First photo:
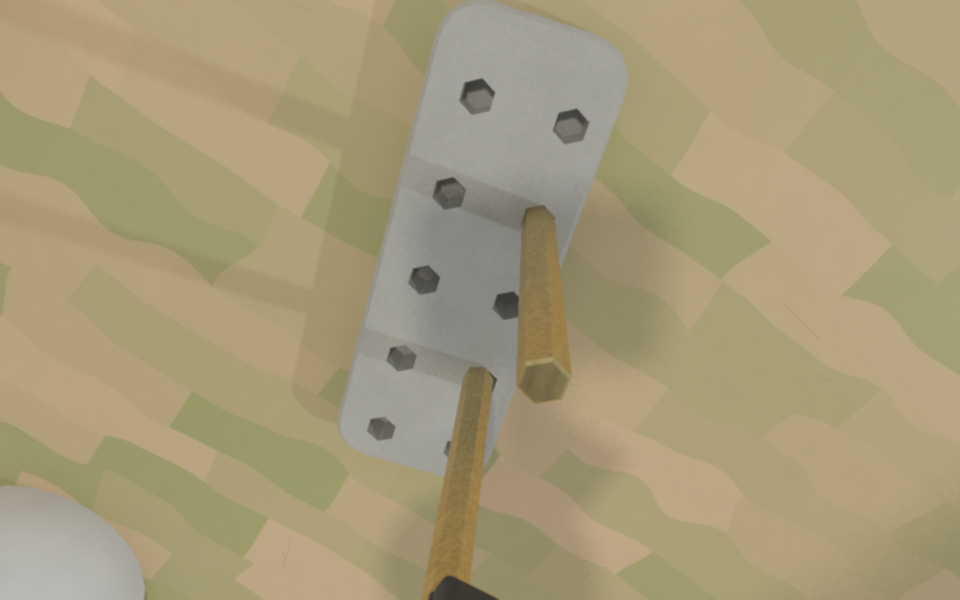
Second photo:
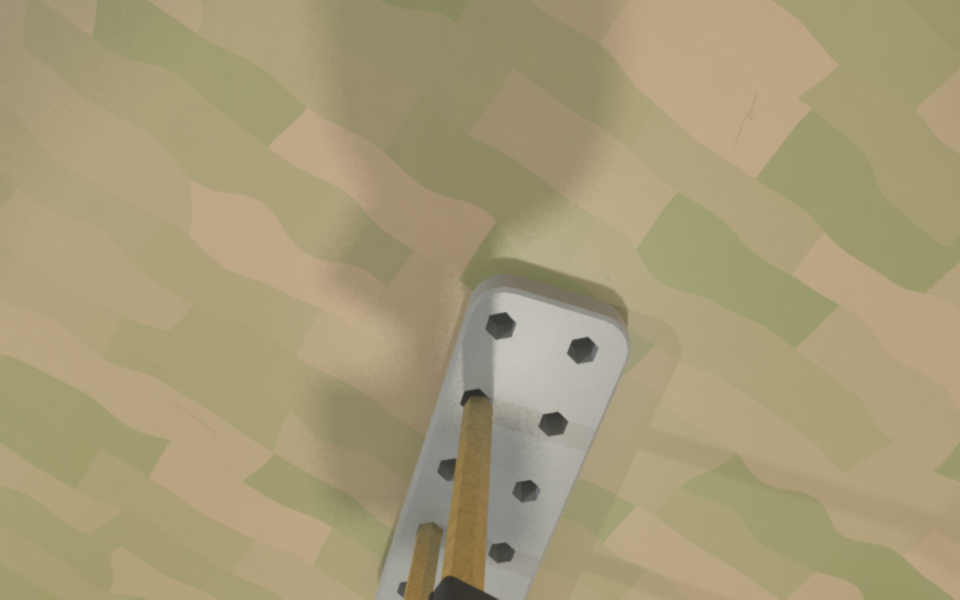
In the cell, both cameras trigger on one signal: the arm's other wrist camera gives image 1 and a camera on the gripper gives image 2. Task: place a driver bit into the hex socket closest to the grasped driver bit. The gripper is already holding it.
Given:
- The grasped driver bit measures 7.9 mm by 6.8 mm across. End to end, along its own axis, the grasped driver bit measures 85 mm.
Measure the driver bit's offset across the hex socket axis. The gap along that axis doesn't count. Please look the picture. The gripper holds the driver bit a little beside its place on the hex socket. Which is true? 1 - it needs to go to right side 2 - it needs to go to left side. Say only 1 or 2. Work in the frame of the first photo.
1
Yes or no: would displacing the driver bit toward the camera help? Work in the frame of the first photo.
No
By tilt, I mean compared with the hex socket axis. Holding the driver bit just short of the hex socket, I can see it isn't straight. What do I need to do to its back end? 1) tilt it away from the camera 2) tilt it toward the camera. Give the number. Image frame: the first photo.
2
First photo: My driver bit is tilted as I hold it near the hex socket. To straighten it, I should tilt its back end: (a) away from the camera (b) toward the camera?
b
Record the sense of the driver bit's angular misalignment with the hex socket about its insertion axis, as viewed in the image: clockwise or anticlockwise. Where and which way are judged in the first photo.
clockwise
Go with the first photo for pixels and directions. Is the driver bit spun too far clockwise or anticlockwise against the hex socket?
clockwise
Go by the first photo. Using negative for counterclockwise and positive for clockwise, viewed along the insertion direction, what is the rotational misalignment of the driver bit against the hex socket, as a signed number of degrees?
+14.1°
